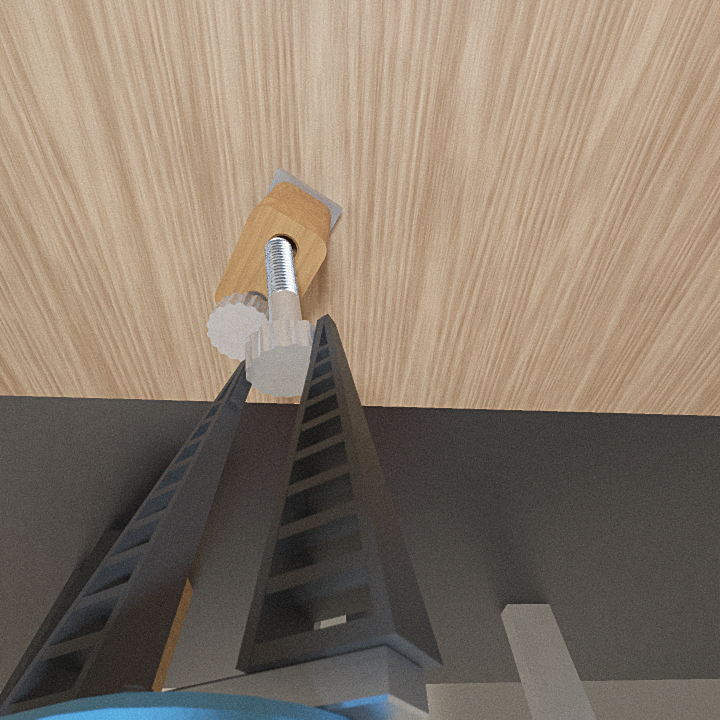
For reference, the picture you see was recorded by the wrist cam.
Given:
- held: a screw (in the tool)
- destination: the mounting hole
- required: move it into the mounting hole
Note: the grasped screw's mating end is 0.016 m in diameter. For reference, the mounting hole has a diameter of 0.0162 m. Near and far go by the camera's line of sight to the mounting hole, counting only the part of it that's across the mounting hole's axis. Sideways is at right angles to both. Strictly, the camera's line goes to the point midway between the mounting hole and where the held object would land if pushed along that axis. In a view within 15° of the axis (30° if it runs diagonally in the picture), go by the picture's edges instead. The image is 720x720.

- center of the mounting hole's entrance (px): (283, 250)
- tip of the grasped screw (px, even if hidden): (278, 248)
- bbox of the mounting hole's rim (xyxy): [269, 236, 296, 263]
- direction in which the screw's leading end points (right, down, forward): [-0.20, -0.77, 0.60]
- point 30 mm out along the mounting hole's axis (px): (274, 268)
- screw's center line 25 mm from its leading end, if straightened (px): (271, 263)
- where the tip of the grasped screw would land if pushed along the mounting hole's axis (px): (279, 247)
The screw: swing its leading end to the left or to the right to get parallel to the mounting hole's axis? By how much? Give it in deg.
17° right
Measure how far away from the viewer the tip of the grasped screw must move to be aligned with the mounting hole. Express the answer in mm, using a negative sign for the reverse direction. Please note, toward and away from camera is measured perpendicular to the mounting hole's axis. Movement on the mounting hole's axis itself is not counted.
0.3
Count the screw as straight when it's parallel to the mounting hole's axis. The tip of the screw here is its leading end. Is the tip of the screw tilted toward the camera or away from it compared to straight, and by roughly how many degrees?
Toward the camera, 10°
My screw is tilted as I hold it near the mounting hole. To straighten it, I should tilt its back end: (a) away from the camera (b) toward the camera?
b
